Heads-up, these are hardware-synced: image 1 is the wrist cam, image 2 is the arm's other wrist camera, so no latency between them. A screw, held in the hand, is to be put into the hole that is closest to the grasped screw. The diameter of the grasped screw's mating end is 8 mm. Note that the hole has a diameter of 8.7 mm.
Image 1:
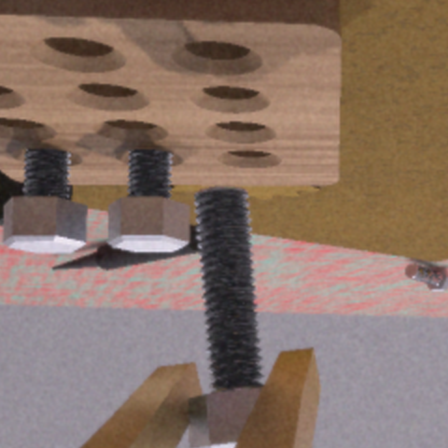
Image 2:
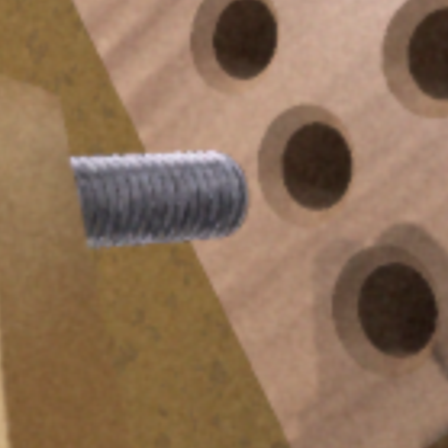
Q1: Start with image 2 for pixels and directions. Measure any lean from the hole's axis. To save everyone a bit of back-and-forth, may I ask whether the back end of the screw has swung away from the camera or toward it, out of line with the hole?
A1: Away
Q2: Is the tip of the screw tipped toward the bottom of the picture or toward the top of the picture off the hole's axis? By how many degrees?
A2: Up, 4°
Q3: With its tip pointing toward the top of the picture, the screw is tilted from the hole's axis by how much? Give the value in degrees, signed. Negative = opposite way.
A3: 4
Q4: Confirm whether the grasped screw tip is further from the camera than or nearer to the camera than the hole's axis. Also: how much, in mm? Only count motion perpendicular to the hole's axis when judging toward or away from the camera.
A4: Nearer, 3 mm
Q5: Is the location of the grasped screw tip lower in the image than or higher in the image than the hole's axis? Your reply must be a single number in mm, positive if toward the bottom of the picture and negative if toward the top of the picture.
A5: 3
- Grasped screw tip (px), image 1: [221, 192]
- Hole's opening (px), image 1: [230, 100]
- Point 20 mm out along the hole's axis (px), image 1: [229, 227]
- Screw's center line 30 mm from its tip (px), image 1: [238, 396]
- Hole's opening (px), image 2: [305, 165]
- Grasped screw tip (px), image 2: [219, 194]
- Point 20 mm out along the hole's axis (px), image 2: [161, 157]
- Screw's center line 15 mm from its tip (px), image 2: [91, 201]
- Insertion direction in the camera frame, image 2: [0.79, 0.10, 0.61]
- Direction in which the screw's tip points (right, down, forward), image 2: [0.82, 0.03, 0.57]
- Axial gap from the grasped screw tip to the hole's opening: 16 mm
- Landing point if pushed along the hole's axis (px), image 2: [331, 199]
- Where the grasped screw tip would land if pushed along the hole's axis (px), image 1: [221, 90]
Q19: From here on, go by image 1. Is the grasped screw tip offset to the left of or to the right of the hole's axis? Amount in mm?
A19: Left, 1 mm
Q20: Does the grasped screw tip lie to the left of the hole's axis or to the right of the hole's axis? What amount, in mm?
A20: Left, 1 mm
